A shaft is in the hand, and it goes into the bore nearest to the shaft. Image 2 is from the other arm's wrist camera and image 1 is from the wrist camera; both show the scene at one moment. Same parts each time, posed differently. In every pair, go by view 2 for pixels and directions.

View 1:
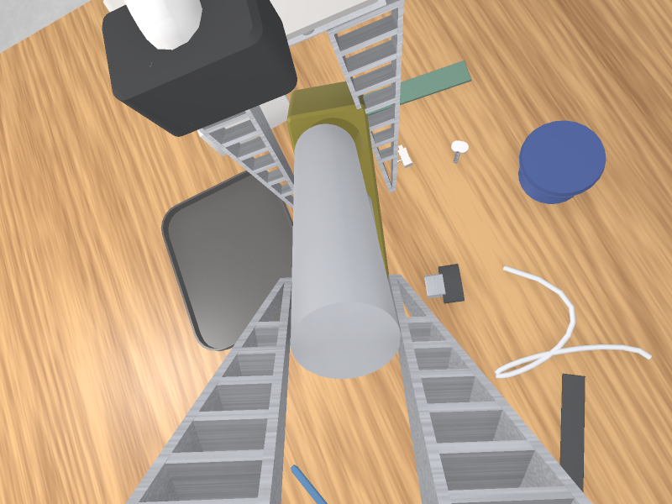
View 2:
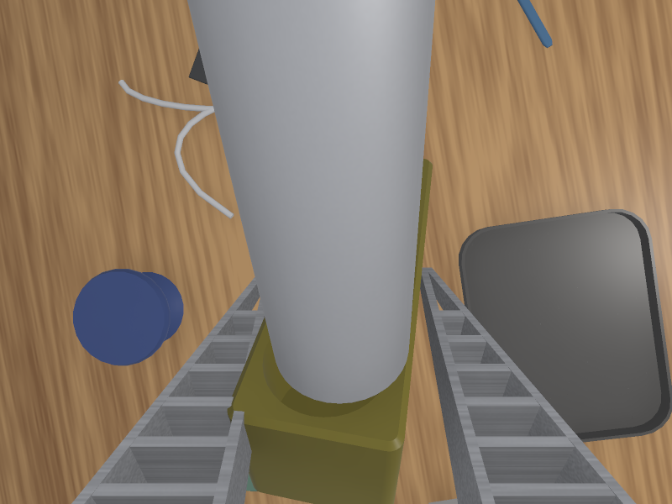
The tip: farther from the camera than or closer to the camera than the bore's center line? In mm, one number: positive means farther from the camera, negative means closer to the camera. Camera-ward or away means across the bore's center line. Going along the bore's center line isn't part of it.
-1.7
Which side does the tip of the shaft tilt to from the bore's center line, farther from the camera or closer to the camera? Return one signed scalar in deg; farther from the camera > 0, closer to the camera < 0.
-1
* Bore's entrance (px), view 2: (326, 357)
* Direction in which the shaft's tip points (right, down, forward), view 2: [0.05, 0.75, 0.66]

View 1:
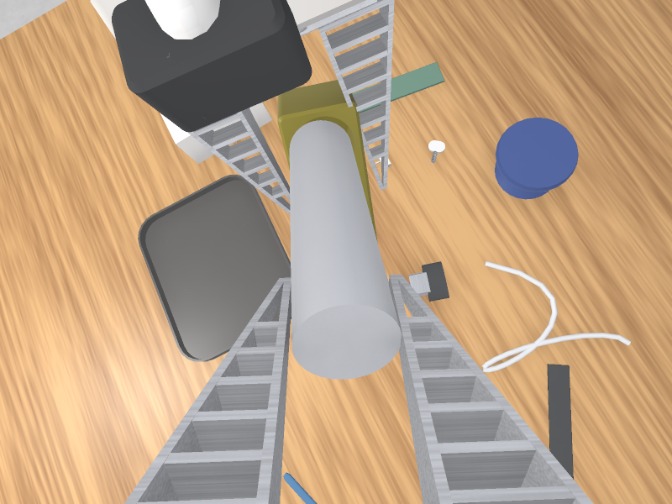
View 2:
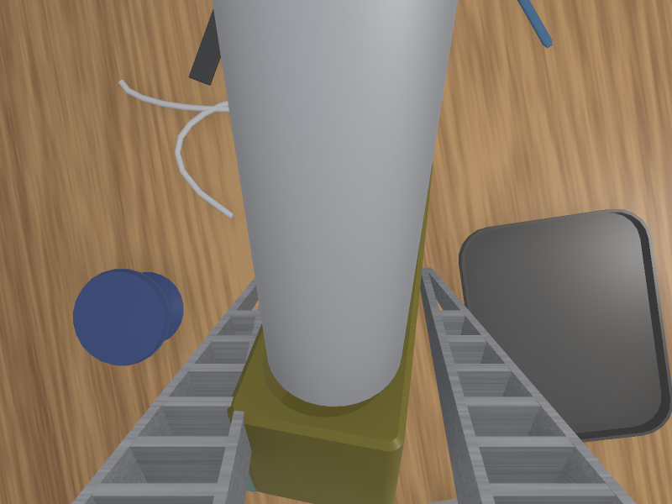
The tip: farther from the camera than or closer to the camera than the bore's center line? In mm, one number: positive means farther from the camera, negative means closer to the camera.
-2.2
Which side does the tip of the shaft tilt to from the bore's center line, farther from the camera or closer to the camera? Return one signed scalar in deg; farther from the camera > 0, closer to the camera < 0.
-1
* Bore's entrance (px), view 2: (326, 357)
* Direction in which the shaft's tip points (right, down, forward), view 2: [-0.01, 0.76, 0.65]

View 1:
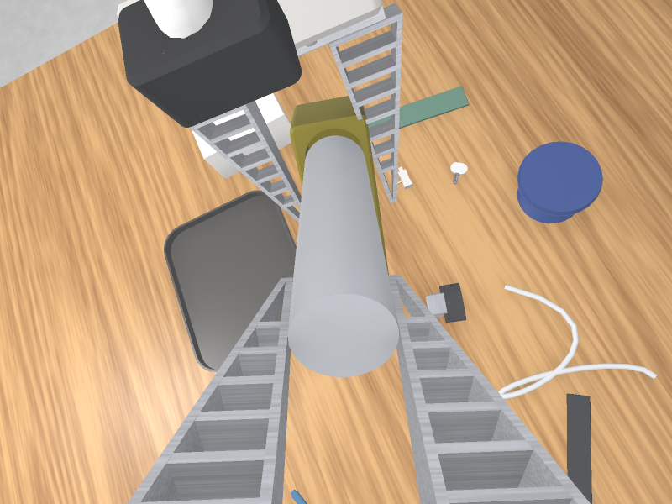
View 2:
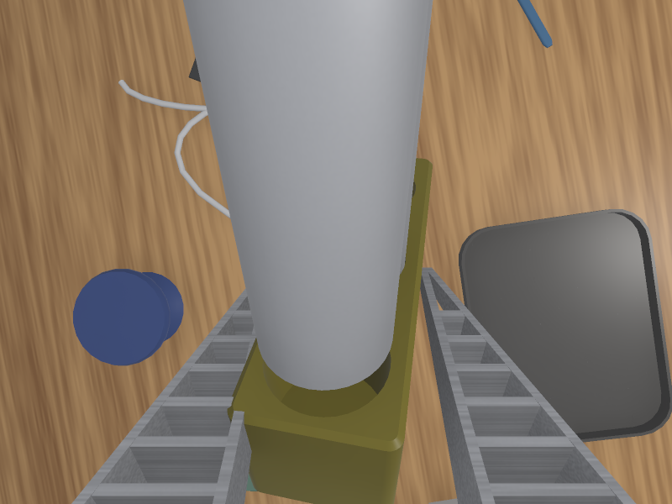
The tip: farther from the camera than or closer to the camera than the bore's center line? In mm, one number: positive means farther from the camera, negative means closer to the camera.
0.0
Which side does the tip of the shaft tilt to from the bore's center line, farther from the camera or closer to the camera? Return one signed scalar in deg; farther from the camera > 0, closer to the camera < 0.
0
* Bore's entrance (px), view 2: (326, 357)
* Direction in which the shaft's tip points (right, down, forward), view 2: [0.01, 0.74, 0.67]

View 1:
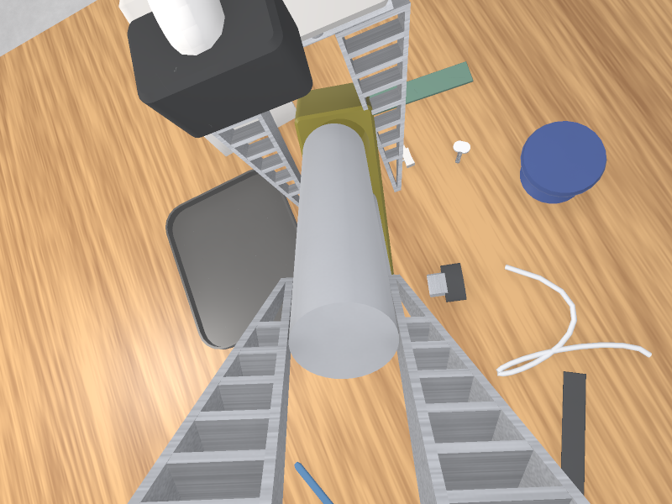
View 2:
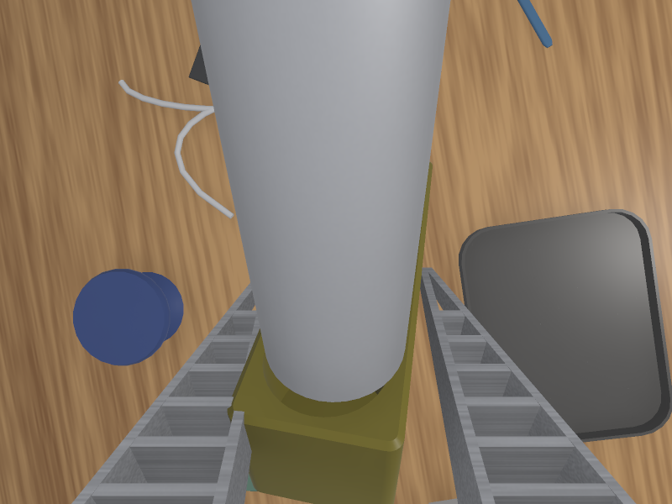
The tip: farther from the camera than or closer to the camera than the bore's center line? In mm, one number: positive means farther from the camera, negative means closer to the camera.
-3.6
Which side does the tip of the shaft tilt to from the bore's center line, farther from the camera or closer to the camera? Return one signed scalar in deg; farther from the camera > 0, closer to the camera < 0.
0
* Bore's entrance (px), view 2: (326, 357)
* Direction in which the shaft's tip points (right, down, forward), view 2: [0.02, 0.74, 0.67]

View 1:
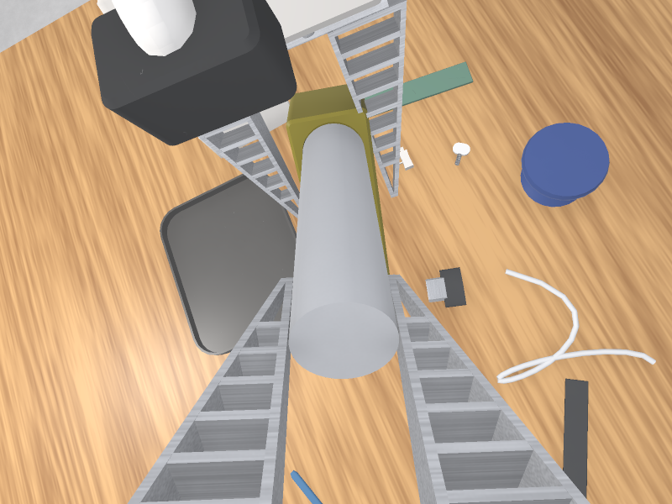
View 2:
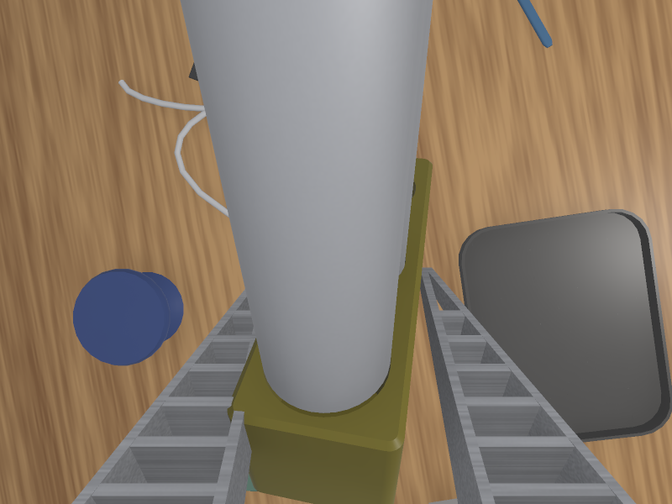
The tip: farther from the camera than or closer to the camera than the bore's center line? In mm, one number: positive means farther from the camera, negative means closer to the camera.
0.0
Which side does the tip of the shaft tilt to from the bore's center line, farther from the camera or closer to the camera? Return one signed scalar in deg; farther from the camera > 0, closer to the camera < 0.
0
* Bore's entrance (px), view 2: (326, 357)
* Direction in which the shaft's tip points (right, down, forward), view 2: [0.02, 0.74, 0.67]

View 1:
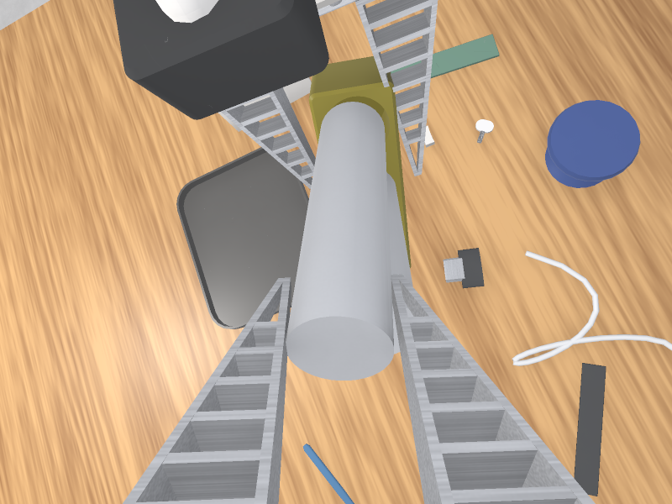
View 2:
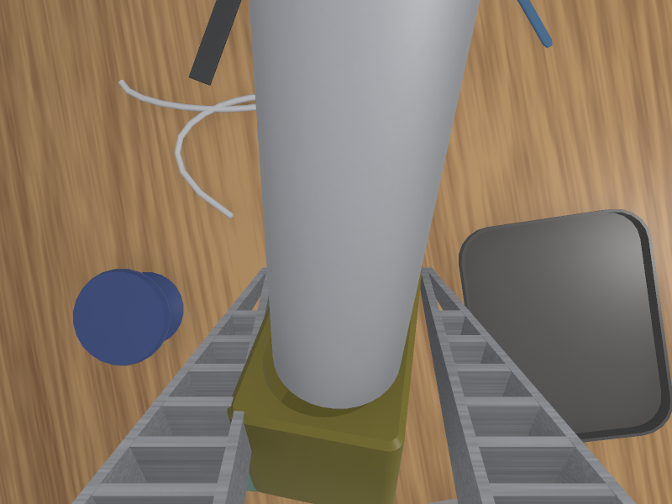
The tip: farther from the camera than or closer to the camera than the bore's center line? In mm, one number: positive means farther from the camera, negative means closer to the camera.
0.2
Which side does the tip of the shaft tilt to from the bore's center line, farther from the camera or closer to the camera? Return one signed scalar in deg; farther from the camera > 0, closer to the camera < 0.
-2
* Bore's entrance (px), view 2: (326, 357)
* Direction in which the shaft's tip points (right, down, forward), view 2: [-0.05, 0.77, 0.64]
